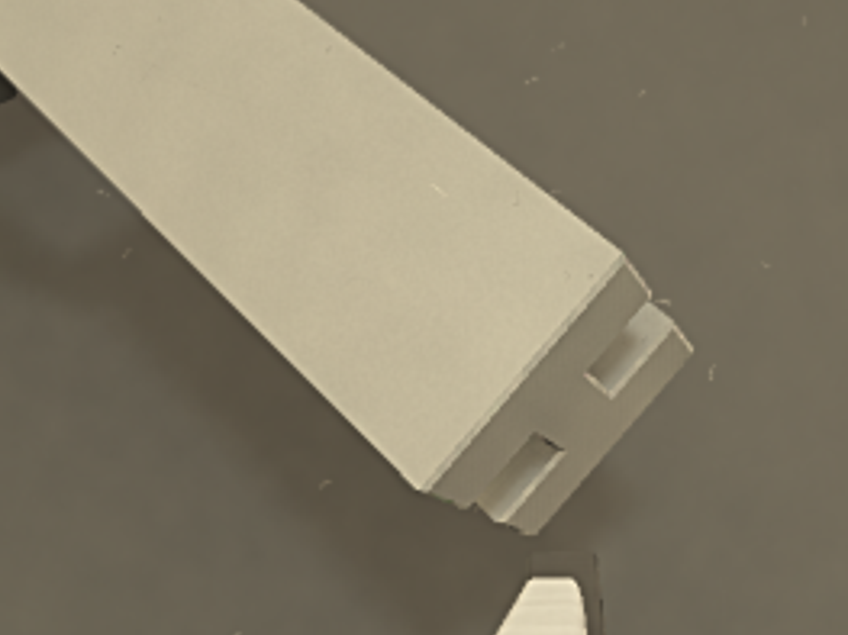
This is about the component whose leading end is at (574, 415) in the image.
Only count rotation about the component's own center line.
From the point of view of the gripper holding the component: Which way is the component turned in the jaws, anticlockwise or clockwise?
clockwise
